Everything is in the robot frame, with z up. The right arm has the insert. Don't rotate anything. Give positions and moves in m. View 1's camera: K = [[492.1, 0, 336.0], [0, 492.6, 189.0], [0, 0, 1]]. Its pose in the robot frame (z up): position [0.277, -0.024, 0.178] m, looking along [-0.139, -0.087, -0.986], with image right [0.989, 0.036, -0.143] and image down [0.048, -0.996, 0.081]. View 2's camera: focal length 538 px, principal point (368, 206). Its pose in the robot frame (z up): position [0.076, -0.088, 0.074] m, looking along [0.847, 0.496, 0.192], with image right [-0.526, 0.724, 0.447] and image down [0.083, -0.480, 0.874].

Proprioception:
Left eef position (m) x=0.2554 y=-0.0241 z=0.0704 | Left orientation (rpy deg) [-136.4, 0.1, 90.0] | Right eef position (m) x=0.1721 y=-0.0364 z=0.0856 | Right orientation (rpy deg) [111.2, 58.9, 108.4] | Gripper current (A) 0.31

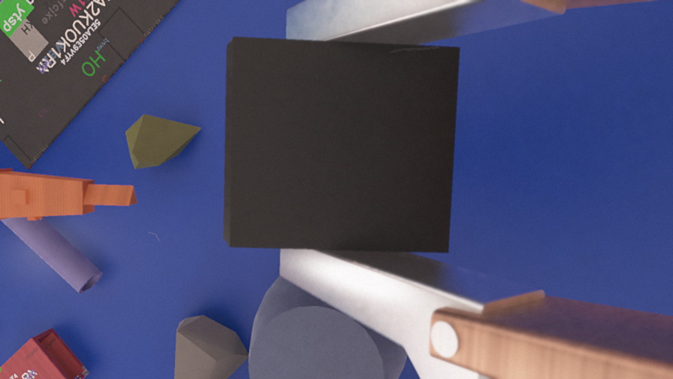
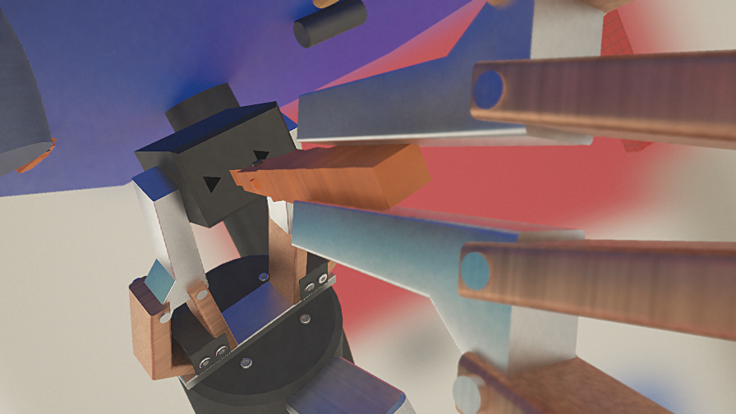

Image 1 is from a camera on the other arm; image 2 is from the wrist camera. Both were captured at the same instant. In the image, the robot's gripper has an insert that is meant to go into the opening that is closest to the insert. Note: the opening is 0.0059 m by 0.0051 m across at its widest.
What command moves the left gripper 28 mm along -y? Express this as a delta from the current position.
x=0.0000 y=-0.0280 z=0.0000
